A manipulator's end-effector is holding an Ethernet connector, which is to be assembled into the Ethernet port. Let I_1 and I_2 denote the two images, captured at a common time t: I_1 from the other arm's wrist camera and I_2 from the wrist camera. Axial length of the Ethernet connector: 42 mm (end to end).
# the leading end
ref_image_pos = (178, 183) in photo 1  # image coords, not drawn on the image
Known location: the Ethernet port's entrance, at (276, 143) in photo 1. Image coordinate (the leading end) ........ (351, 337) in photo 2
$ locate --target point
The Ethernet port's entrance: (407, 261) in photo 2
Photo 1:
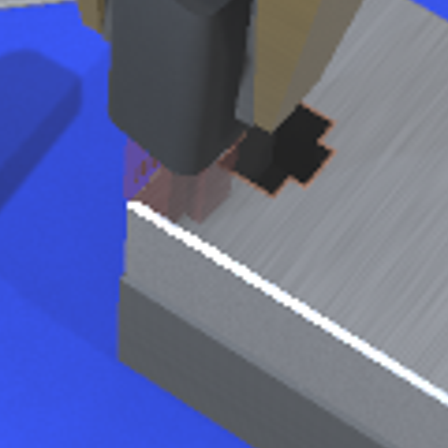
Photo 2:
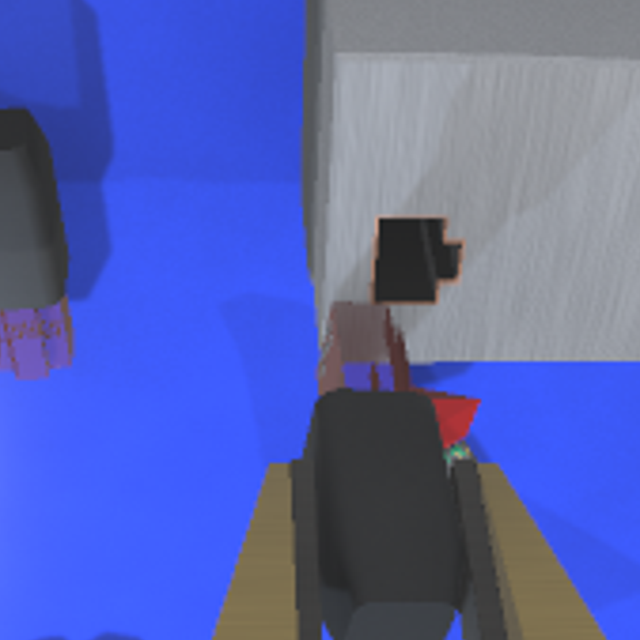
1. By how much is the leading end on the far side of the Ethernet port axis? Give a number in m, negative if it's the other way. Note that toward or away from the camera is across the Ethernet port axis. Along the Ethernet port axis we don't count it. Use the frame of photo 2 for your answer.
0.010

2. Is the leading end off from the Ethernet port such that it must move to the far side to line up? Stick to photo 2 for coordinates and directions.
no

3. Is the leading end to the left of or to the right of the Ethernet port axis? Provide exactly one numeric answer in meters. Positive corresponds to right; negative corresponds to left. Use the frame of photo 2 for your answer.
-0.008

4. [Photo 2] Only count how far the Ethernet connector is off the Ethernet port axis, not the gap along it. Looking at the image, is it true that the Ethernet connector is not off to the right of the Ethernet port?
Yes

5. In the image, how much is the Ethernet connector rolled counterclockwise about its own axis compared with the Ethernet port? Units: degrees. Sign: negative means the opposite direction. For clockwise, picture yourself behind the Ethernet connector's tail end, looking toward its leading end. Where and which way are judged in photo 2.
-7
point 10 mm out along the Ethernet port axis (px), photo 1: (283, 92)
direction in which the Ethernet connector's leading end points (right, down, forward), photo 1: [-0.04, 0.43, 0.90]
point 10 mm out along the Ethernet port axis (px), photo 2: (418, 321)
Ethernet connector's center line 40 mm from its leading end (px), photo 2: (395, 619)
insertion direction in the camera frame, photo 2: [-0.03, -0.76, 0.65]
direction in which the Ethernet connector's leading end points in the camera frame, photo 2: [-0.06, -0.76, 0.64]
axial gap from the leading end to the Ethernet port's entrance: 0.000 m
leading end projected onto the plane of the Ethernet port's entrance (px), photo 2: (351, 335)
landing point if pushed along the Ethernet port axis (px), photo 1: (178, 184)
